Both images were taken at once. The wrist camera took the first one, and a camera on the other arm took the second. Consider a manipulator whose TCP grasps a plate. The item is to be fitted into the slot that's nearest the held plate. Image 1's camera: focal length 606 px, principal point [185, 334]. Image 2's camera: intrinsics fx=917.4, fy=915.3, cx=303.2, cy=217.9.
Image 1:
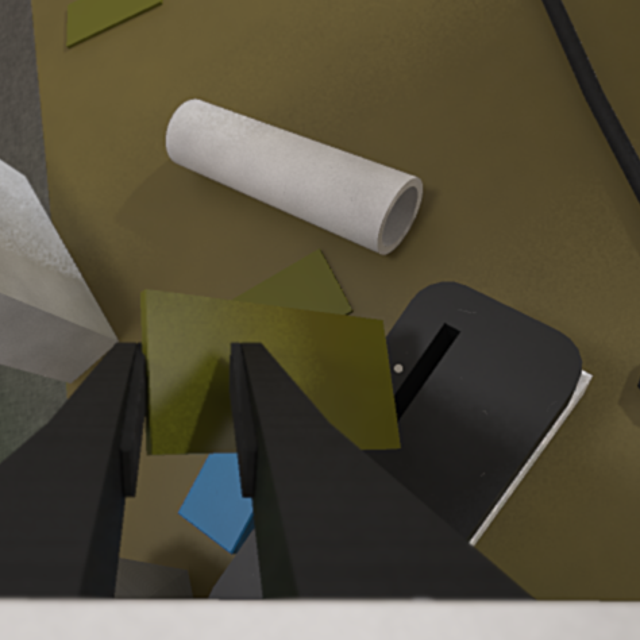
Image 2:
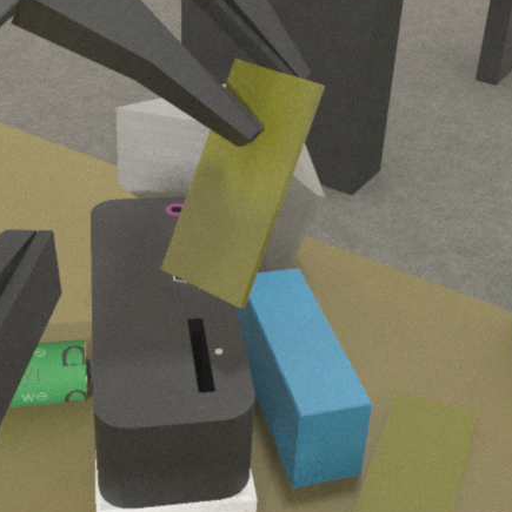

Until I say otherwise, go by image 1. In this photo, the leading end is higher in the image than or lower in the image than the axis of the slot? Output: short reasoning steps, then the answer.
Leading end at [388, 383], slot at [416, 379]
Gap along the axis ≈ 18.1 mm
Pushed straight in, it lands at [402, 395]
Its miss has a component of 15.3 px down in the image
Scale that way ≈ 3.95 px/mm
Offset = 15.3 / 3.95 = 3.9 mm
Answer: Lower
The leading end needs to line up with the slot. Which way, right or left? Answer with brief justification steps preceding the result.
Leading end at [388, 383], slot at [416, 379]
Gap along the axis ≈ 18.1 mm
Pushed straight in, it lands at [402, 395]
Its miss has a component of 15.5 px left
Scale that way ≈ 4.2 px/mm
Offset = 15.5 / 4.2 = 3.7 mm
Answer: Right
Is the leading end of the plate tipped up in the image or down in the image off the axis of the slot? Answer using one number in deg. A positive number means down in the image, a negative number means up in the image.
-4
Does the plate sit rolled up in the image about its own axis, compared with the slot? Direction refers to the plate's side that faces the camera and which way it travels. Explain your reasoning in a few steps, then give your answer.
Across its leading end, its midline runs from [380, 321] to [397, 448]
Matched to the slot, that would run from [415, 325] to [363, 437]
So it's rolled about 39° up in the image
Answer: Yes
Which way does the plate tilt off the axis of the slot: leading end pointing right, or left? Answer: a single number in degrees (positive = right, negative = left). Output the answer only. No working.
31
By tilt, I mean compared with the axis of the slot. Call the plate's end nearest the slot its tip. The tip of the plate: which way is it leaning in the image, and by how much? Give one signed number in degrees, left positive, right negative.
-31°
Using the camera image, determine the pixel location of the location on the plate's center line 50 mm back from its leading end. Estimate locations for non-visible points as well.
[201, 373]
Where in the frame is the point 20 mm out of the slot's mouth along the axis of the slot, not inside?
[402, 363]
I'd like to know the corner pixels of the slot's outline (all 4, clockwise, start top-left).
[444, 322], [461, 331], [388, 436], [372, 425]
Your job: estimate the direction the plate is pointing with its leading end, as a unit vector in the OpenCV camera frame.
[0.86, 0.08, 0.51]
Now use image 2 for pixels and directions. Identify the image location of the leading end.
[201, 288]
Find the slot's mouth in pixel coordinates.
[200, 353]
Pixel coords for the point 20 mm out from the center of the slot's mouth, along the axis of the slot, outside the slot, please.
[202, 294]
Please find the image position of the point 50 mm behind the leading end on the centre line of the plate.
[264, 113]
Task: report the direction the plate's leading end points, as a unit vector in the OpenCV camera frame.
[-0.34, 0.94, 0.06]
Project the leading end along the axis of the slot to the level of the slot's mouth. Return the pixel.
[200, 341]
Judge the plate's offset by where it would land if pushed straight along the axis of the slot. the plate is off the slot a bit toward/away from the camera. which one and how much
away, 5.4 mm
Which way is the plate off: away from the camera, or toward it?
away
